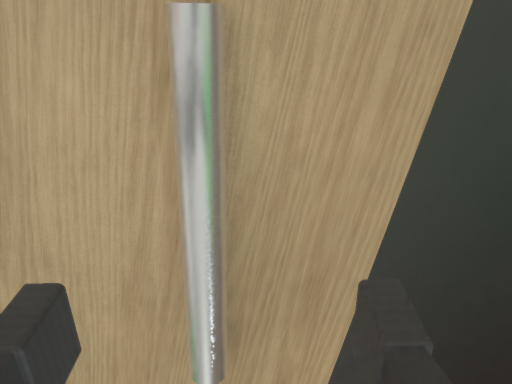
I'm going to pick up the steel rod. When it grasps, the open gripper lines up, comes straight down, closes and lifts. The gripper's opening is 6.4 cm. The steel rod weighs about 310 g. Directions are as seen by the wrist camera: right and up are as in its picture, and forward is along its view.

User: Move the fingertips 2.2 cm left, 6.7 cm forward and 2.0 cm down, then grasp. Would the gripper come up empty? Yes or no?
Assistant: Yes

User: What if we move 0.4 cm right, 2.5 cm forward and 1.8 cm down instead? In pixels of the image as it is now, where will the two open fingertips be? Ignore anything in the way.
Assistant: (126, 353) and (346, 350)

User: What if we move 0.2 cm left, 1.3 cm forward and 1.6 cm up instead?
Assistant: (90, 240) and (334, 237)

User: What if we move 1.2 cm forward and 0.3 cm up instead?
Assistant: (94, 292) and (343, 289)
